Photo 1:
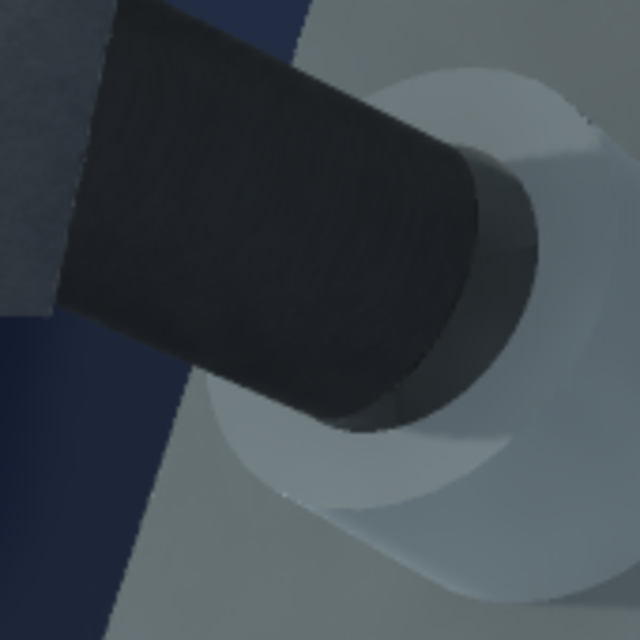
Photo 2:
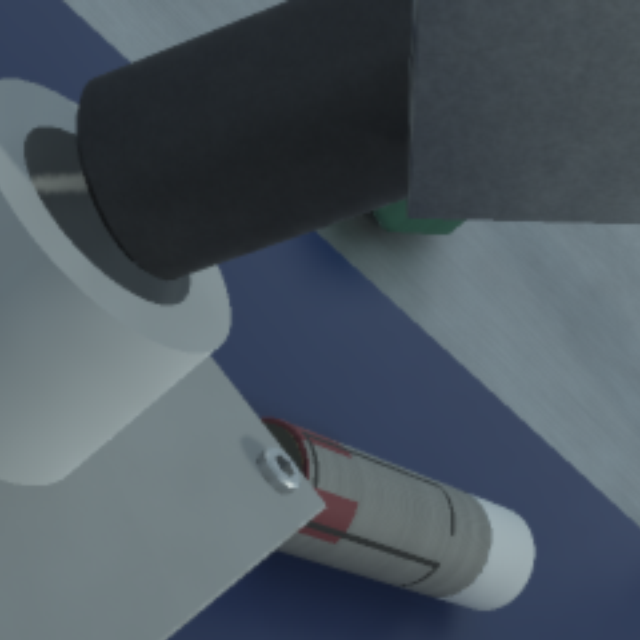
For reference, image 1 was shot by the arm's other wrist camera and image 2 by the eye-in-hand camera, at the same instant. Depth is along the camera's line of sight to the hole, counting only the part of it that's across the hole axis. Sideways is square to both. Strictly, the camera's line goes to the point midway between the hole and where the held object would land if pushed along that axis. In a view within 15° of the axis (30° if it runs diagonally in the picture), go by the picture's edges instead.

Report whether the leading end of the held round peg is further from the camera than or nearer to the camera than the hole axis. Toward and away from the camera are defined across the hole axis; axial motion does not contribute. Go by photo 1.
Nearer
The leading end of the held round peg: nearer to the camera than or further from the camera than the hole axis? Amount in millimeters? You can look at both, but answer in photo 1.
Nearer, 1.2 mm
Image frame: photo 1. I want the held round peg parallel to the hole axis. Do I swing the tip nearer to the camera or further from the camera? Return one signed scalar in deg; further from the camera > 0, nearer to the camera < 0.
18
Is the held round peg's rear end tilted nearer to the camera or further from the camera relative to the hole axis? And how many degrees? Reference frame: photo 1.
Further, 18°
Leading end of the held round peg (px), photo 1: [385, 286]
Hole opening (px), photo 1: [398, 288]
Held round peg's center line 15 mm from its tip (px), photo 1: [154, 178]
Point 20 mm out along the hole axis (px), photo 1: [183, 133]
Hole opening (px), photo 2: [110, 215]
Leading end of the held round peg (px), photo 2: [128, 182]
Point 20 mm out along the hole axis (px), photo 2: [304, 36]
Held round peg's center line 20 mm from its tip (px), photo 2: [373, 90]
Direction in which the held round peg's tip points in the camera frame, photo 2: [-0.91, 0.23, 0.35]
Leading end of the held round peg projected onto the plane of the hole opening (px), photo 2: [106, 203]
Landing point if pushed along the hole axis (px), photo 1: [409, 303]
